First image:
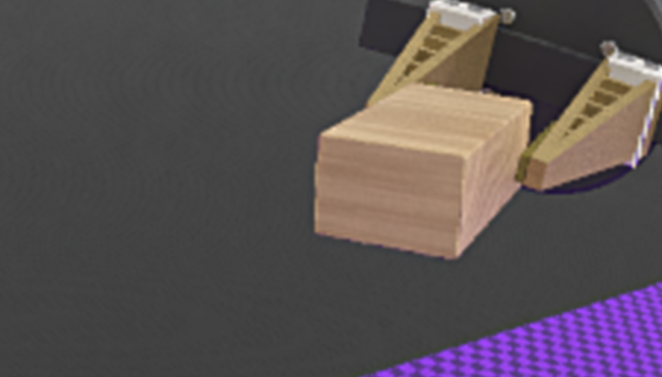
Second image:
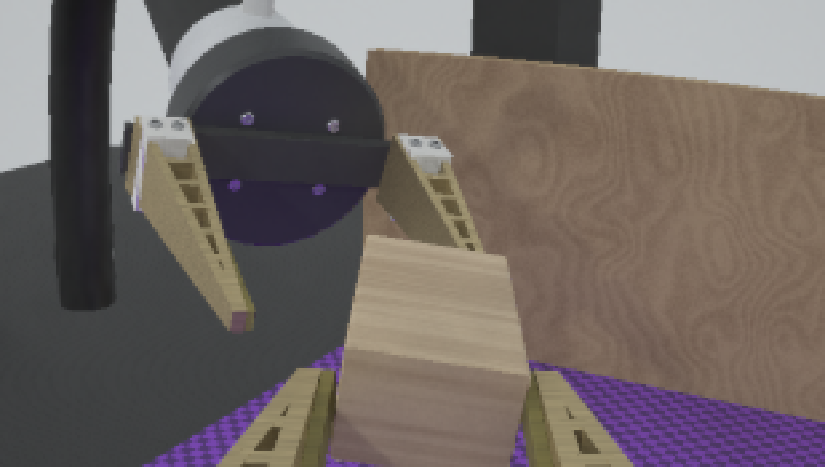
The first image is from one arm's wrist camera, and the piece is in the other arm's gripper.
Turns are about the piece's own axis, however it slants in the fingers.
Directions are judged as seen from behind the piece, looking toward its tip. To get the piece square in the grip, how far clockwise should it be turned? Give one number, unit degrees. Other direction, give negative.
-9
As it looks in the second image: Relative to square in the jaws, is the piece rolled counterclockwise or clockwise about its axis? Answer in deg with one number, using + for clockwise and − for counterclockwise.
9
